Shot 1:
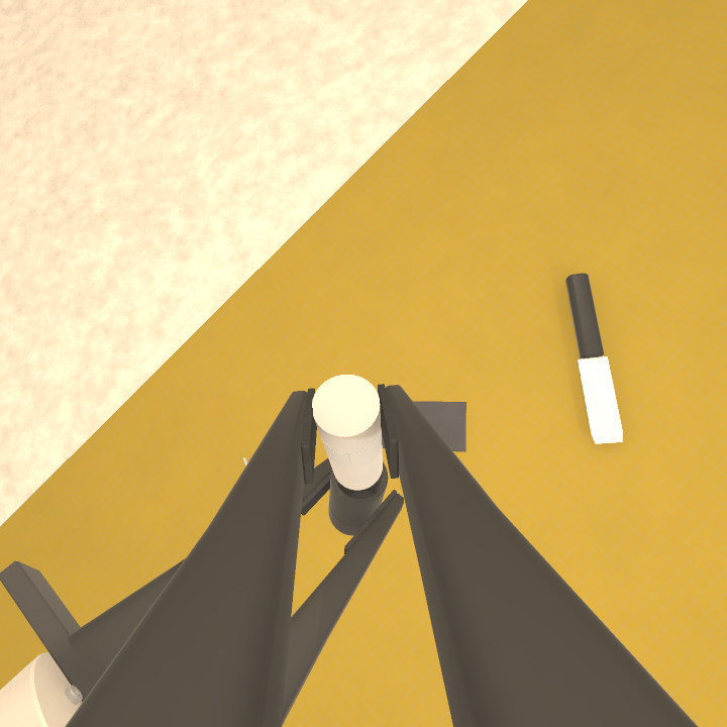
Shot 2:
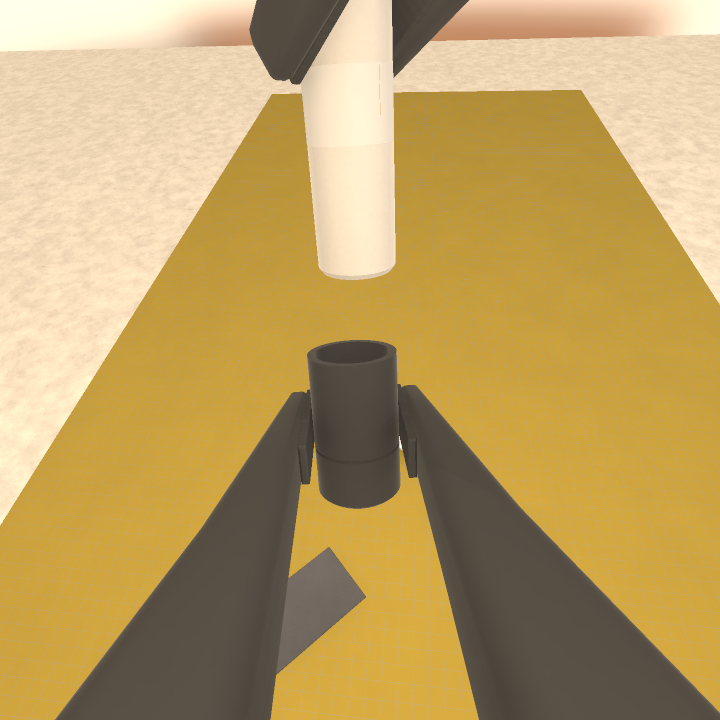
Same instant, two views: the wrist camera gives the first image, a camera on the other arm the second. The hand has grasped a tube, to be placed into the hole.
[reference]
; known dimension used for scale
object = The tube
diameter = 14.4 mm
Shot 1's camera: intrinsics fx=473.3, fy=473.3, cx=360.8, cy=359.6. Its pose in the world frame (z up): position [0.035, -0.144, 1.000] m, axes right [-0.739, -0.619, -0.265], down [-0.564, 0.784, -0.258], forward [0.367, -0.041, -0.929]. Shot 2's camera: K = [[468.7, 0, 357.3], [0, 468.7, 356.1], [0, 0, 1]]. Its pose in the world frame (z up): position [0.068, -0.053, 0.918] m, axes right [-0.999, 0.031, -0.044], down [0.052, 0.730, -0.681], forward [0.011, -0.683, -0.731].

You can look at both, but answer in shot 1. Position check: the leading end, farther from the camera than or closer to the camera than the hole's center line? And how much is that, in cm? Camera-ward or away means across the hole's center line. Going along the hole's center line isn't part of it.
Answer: 0.53 cm closer
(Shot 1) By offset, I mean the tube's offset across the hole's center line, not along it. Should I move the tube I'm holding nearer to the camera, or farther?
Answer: I should move it farther.
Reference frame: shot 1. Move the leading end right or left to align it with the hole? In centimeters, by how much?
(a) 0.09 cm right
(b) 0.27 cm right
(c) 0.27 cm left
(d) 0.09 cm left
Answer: a
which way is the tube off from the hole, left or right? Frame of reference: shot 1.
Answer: left
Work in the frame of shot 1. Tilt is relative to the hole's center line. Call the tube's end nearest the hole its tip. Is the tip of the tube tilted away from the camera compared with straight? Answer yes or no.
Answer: yes
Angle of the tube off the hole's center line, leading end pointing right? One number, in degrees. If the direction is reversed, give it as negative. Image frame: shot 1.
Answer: 6
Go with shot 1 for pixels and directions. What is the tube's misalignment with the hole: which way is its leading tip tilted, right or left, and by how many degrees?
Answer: Right, 6 degrees
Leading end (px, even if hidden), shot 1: (358, 466)
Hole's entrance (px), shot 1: (359, 475)
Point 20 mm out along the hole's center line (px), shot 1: (364, 447)
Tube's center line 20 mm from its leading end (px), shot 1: (353, 442)
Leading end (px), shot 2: (357, 268)
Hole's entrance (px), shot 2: (351, 351)
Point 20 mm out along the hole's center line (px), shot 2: (345, 254)
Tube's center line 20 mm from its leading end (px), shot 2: (351, 153)
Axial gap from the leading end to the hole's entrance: 1.78 cm
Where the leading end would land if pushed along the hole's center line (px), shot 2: (362, 358)
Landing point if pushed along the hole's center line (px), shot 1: (354, 490)
